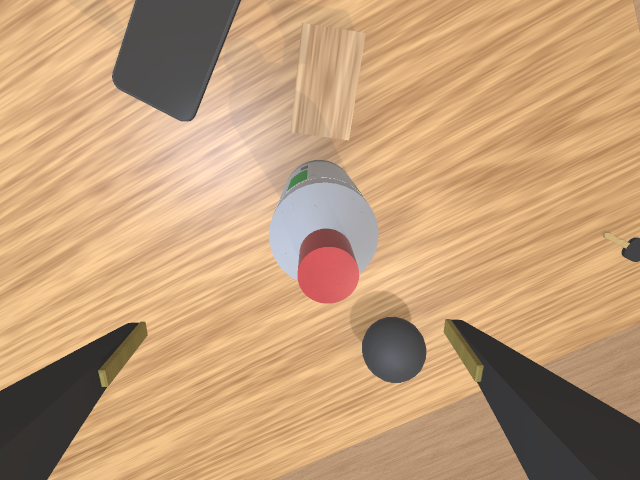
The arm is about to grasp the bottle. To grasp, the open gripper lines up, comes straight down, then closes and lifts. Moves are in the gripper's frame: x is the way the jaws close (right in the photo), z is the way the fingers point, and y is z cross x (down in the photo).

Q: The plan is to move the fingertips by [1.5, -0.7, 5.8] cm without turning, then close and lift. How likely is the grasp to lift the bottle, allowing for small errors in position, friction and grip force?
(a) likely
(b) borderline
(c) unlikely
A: a
